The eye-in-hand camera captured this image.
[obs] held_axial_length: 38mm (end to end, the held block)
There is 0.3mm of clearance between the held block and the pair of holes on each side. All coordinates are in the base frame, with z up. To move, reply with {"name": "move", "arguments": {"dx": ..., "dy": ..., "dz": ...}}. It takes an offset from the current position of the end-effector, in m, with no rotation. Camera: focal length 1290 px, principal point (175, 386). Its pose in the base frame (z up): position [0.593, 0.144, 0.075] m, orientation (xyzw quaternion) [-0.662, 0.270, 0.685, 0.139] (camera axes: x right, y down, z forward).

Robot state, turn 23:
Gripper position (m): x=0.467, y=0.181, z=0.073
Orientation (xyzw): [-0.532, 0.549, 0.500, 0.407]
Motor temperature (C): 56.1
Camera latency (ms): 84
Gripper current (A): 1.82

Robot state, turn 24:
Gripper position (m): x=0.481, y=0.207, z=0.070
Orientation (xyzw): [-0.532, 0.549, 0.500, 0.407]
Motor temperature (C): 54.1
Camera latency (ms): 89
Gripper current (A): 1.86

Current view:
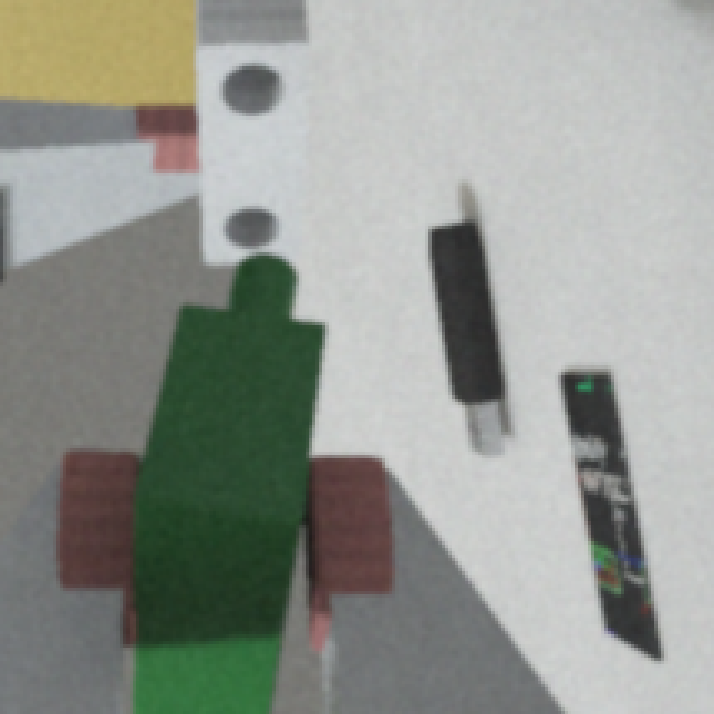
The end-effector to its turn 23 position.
{"name": "move", "arguments": {"dx": -0.014, "dy": -0.026, "dz": 0.003}}
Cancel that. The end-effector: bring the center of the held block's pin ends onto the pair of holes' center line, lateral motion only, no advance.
{"name": "move", "arguments": {"dx": 0.006, "dy": 0.001, "dz": 0.000}}
